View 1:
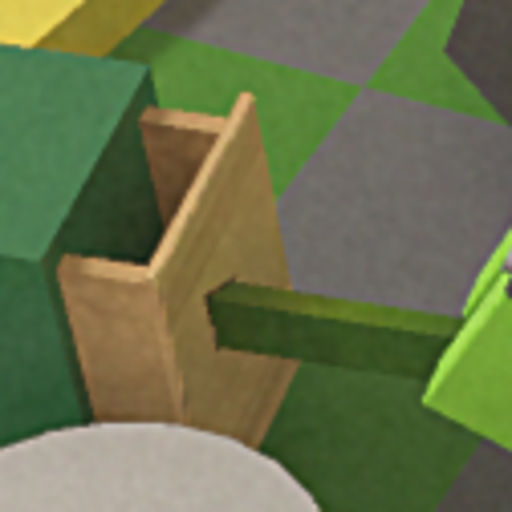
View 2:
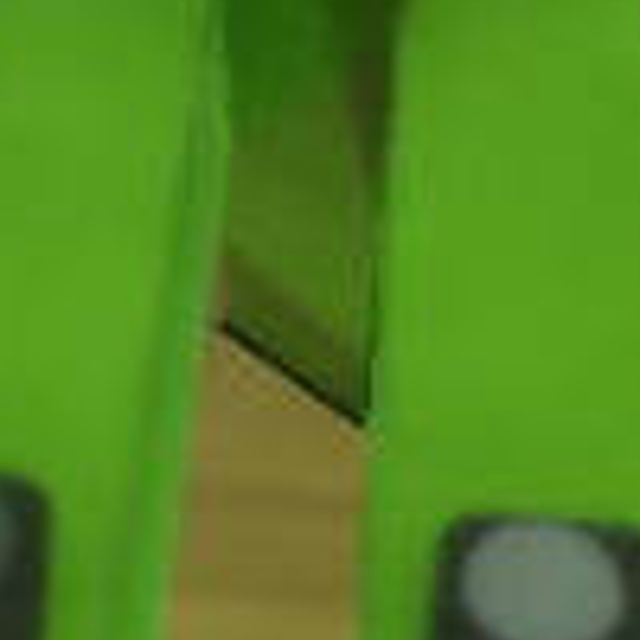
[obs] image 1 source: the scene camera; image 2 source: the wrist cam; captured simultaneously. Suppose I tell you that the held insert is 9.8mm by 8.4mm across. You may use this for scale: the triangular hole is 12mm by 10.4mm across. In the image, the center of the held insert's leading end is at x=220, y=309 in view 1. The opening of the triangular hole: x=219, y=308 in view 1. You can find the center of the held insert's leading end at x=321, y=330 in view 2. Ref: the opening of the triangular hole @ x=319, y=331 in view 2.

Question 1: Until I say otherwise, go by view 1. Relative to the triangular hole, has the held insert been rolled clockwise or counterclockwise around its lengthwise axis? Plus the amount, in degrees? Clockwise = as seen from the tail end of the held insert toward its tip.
0°
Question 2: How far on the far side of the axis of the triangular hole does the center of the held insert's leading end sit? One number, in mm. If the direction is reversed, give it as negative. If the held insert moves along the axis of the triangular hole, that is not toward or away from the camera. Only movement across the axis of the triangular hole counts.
0
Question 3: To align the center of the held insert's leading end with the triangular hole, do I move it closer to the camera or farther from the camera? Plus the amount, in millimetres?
0 mm
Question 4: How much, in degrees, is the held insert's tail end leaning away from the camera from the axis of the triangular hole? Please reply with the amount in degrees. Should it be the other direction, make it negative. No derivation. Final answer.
0
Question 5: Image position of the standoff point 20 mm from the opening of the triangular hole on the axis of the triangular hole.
x=357, y=330
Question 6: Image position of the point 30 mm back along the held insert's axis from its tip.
x=427, y=342
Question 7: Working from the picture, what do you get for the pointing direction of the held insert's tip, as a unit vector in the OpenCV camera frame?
[-0.97, -0.16, 0.16]
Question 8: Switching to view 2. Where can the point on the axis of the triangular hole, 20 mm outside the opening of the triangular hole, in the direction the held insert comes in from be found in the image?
x=323, y=230
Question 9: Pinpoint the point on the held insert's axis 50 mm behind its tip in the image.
x=333, y=25
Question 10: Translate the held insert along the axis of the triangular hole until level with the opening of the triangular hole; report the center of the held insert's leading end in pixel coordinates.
x=321, y=331
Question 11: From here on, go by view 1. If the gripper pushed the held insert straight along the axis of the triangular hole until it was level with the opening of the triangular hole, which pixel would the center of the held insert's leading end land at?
x=219, y=309
